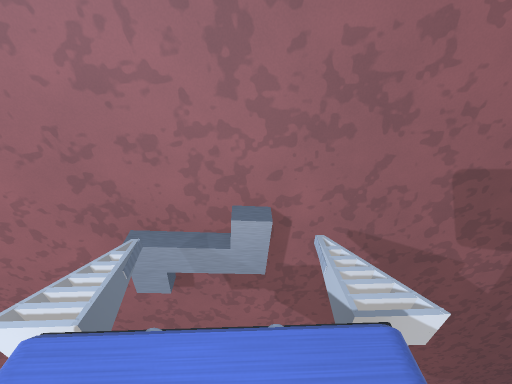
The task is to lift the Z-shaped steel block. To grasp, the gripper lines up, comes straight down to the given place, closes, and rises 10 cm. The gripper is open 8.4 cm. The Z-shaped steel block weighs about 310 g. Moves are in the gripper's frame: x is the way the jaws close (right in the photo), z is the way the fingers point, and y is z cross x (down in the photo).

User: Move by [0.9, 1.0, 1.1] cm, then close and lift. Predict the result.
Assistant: The fingers miss it, and close on air.

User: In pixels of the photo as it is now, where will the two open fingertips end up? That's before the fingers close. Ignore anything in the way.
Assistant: [171, 240] and [324, 237]

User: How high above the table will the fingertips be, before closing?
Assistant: 1.7 cm

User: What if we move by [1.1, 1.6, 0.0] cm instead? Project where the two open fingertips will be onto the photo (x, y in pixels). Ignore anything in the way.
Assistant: [171, 264] and [331, 260]

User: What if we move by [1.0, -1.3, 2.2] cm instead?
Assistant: [169, 194] and [326, 192]

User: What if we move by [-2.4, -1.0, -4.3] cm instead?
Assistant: [2, 322] and [276, 314]

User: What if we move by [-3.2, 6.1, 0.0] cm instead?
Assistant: [115, 313] and [251, 309]

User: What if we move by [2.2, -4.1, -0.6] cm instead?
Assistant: [168, 174] and [392, 171]

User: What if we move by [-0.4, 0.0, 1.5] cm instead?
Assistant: [144, 221] and [300, 218]
